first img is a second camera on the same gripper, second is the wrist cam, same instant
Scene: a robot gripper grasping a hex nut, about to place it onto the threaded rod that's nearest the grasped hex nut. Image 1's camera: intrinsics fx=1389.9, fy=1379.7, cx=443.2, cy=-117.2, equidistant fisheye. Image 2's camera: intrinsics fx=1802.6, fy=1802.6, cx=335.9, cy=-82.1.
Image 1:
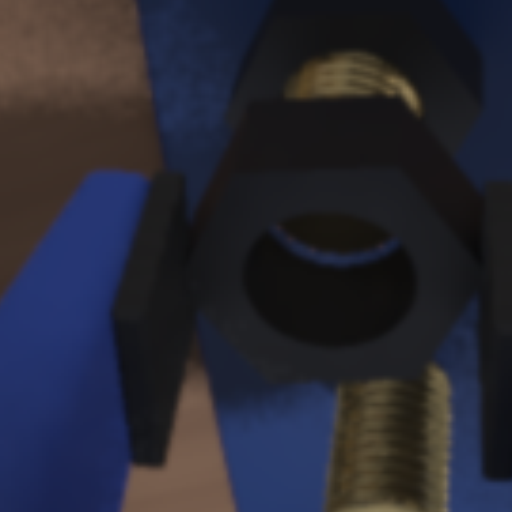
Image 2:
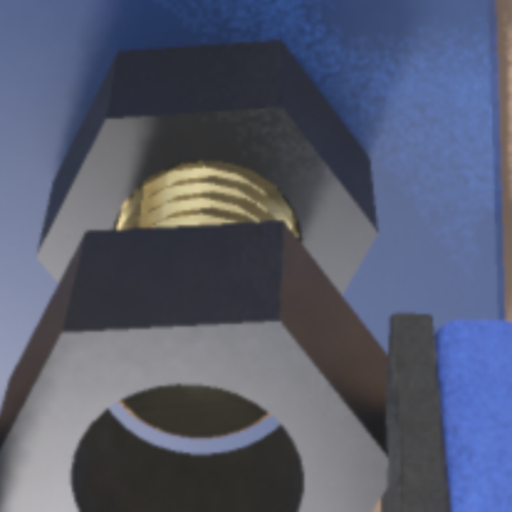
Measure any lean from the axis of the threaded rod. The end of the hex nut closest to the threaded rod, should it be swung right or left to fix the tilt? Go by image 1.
It should be swung right.
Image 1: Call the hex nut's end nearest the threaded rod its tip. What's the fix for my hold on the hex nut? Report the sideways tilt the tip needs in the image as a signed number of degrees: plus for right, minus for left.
2°
